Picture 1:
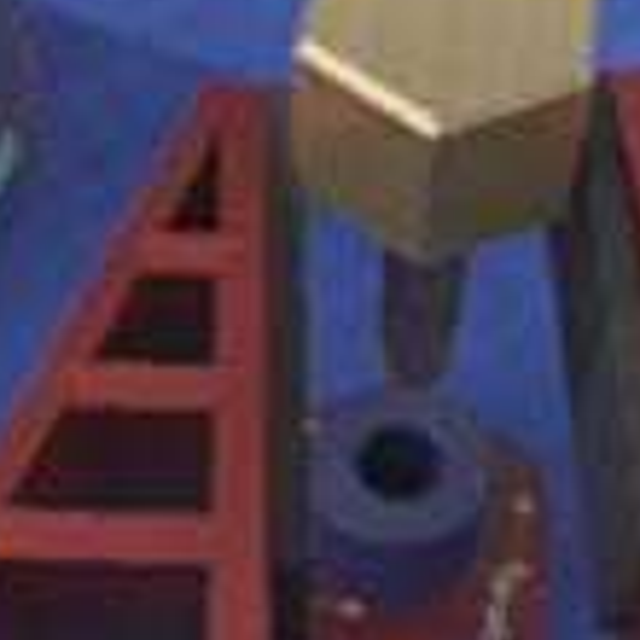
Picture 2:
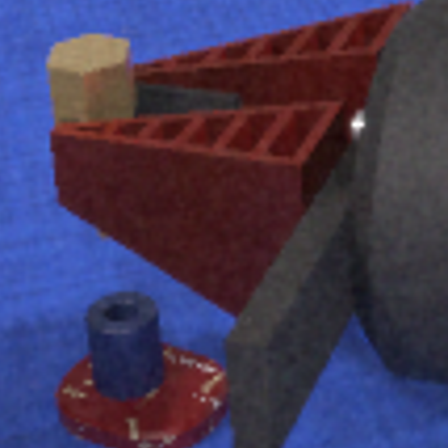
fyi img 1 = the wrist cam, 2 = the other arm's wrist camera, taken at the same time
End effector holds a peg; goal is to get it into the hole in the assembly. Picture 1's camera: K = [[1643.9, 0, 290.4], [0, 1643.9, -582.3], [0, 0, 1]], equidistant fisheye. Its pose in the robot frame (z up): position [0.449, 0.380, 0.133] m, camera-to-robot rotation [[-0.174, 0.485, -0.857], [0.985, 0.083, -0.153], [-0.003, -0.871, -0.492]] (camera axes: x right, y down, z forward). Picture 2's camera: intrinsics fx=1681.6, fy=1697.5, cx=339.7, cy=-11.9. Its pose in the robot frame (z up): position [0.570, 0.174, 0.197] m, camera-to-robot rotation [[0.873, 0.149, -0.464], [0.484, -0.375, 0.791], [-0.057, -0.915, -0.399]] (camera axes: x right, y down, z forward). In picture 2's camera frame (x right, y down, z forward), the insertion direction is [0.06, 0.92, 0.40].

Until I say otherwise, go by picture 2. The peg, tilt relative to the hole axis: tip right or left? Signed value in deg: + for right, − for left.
0.0

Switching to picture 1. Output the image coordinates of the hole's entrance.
[401, 461]

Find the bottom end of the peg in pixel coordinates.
[413, 358]

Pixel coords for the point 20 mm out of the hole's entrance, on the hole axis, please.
[417, 333]

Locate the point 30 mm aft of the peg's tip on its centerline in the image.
[445, 78]

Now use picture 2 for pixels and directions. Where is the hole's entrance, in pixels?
[121, 310]

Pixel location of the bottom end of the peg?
[111, 232]

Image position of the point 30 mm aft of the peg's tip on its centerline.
[92, 83]

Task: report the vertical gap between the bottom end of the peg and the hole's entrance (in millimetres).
16.9 mm

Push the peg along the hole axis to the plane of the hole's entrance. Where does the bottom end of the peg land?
[121, 311]

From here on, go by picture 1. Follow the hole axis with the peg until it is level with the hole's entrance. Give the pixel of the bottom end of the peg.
[400, 463]
